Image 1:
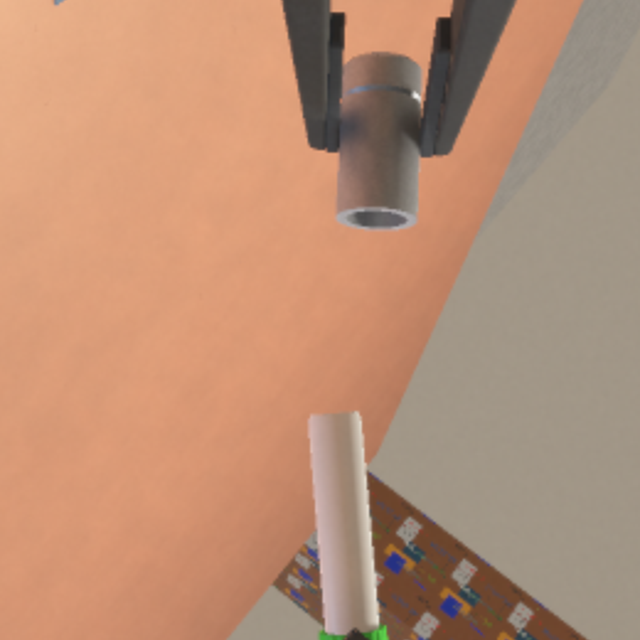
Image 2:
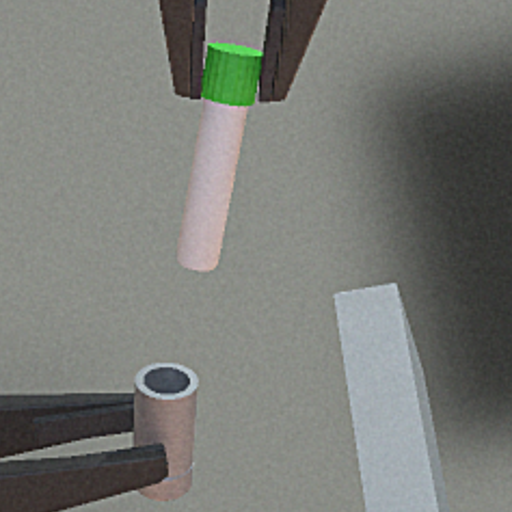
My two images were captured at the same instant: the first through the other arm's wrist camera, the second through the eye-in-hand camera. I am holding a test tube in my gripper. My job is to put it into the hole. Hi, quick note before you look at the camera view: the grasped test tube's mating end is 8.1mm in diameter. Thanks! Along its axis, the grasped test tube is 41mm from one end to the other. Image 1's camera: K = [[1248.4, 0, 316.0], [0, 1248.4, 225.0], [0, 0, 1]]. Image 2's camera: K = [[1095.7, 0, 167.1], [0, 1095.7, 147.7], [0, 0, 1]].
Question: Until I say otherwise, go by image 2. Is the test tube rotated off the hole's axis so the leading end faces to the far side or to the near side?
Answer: Near side
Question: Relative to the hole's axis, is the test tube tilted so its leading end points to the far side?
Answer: No
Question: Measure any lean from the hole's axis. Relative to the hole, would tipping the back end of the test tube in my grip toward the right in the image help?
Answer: No
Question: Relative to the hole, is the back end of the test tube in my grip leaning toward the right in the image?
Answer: Yes
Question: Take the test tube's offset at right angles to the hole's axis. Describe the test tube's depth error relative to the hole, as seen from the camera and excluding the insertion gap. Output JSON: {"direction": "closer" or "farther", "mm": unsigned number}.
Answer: {"direction": "closer", "mm": 5.0}
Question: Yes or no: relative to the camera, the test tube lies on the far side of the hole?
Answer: No
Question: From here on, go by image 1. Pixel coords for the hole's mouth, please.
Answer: (376, 219)
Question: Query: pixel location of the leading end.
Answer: (334, 413)
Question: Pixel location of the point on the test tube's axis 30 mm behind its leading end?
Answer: (351, 615)
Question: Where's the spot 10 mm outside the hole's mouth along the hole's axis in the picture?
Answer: (373, 281)
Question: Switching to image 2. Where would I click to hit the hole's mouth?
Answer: (166, 380)
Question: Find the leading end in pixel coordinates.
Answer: (195, 263)
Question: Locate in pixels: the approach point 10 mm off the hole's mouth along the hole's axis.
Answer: (168, 338)
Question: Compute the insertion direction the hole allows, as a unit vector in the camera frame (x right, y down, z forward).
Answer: [-0.04, 0.92, 0.39]
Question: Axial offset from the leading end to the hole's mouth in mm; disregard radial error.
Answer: 29.9 mm
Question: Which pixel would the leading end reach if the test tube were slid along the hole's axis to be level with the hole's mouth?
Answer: (188, 396)
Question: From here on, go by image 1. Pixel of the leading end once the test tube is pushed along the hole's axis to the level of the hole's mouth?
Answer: (343, 225)
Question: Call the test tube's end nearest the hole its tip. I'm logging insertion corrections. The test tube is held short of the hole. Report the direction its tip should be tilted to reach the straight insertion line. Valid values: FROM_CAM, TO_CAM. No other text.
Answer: FROM_CAM
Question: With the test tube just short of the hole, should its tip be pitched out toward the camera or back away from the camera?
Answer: Back away from the camera
